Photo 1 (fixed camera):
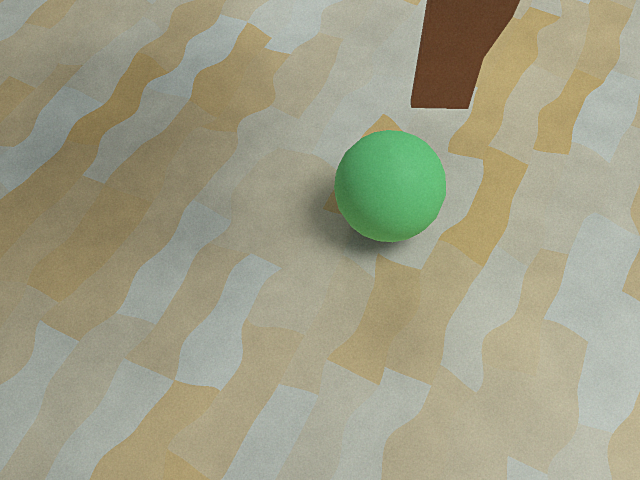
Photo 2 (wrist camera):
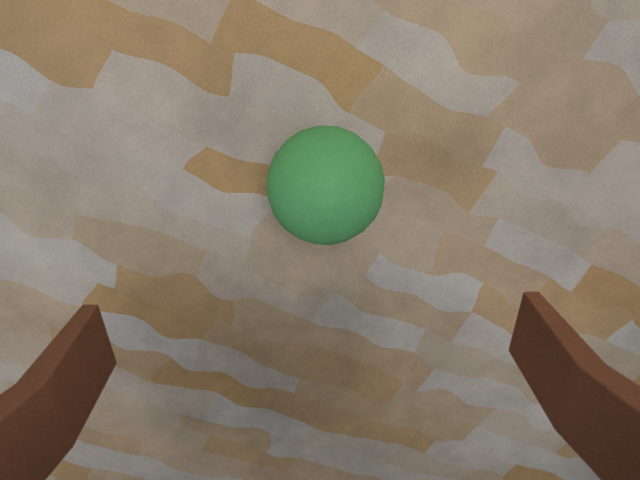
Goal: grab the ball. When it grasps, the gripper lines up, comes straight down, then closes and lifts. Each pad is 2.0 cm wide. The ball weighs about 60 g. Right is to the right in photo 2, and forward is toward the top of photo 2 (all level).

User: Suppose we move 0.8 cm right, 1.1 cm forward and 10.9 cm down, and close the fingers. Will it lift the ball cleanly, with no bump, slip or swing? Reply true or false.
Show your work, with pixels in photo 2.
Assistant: Open fingertips: (213, 159) and (439, 153)
Their height above the table: 3.2 cm
Way in: clear.
The fingers overlap it by 2.5 cm from their tips.
Width at the pads: 5.4 cm
Once gripped, the pads press on it about 20° from head-on.
Weight: about 60 g
Center of mass: (325, 186), 1.6 cm horizontally from the middle of where it's gripped
The pads can hold that.
Answer: true

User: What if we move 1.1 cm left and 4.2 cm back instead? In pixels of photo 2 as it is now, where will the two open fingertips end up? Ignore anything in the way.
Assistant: (104, 442) and (452, 429)
